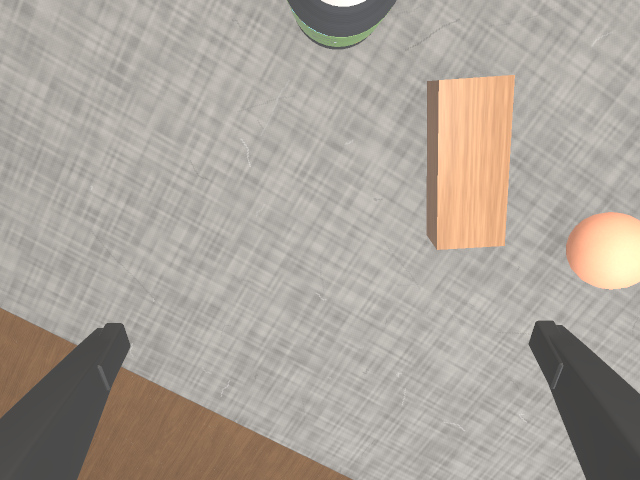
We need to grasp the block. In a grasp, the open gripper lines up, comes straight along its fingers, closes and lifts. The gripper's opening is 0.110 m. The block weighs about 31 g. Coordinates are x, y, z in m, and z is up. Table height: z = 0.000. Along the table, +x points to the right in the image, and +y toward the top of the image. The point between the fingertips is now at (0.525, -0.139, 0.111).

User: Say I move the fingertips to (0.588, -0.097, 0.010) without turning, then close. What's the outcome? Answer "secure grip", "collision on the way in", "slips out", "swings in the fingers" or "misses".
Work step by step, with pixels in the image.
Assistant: Open fingertips: (344, 140) and (589, 137)
Their height above the table: 0.010 m
Way in: clear.
The fingers overlap it by 0.014 m from their tips.
Width at the pads: 0.030 m
Once gripped, the pads press on it head-on.
Weight: about 31 g
Center of mass: (465, 163)
The pads can hold that.
Answer: secure grip

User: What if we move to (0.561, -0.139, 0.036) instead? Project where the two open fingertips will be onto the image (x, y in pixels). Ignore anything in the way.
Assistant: (281, 246) and (540, 244)

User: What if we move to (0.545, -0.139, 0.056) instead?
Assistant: (235, 263) and (522, 261)

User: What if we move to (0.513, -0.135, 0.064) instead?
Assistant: (145, 259) and (445, 256)

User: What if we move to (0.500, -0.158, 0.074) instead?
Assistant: (105, 327) and (408, 325)
